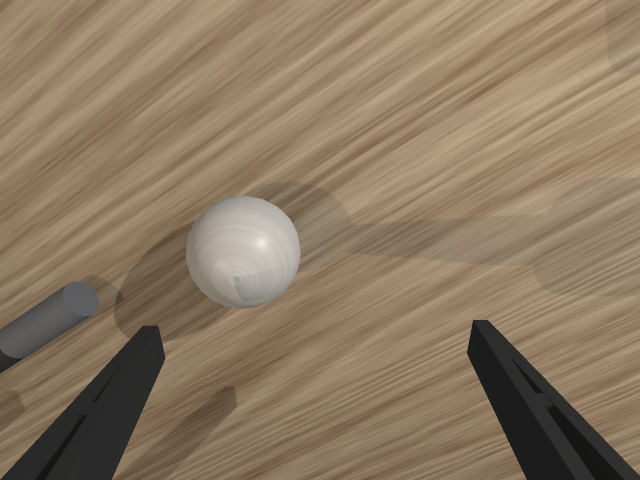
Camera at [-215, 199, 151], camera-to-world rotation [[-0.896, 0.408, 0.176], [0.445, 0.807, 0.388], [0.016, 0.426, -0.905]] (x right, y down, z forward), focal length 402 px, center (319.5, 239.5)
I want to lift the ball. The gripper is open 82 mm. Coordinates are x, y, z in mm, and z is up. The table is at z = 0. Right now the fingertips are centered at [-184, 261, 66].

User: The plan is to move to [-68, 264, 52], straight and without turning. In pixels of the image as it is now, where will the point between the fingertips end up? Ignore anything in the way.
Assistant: [24, 439]

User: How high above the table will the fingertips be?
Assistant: 52 mm

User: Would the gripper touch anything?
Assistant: No.

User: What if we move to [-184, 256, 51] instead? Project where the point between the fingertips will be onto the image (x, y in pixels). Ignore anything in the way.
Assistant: [307, 293]

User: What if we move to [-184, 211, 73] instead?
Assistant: [205, 184]

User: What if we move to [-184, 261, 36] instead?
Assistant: [315, 281]

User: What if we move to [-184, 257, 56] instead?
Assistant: [309, 306]
